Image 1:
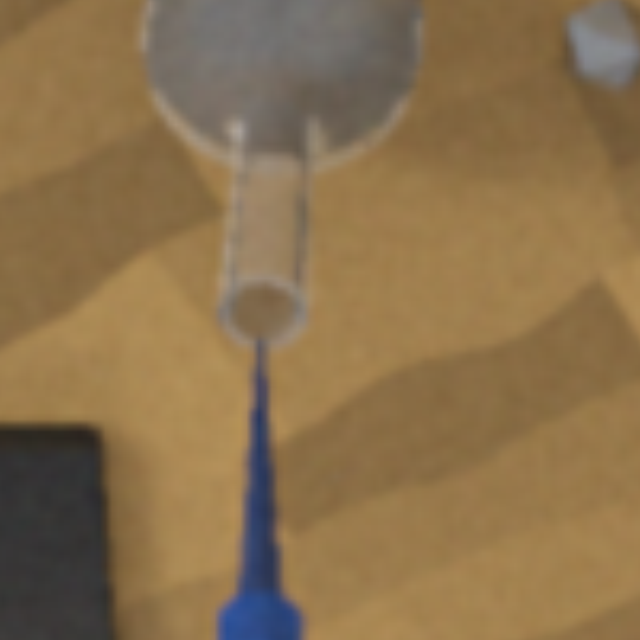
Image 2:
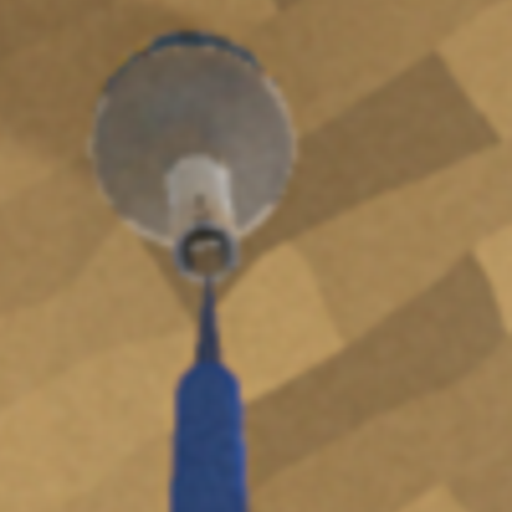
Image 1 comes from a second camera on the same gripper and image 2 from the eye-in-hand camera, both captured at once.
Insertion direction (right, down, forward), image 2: [-0.04, -0.35, 0.93]
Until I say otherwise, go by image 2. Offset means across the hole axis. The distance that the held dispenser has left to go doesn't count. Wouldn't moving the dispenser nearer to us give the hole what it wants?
Yes
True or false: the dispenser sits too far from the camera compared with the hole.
True
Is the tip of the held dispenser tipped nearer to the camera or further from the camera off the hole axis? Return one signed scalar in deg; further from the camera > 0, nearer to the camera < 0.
+0.4
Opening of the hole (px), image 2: (205, 252)
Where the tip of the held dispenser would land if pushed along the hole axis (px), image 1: (263, 302)
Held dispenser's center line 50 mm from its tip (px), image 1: (260, 592)
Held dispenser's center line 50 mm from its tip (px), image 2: (208, 380)
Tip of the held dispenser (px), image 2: (208, 277)
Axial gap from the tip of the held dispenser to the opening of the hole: 10.1 mm
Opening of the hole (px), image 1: (263, 313)
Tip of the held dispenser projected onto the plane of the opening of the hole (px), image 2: (206, 261)
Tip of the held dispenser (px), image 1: (260, 343)
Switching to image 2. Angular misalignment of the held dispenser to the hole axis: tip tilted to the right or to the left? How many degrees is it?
Right, 2.2 deg
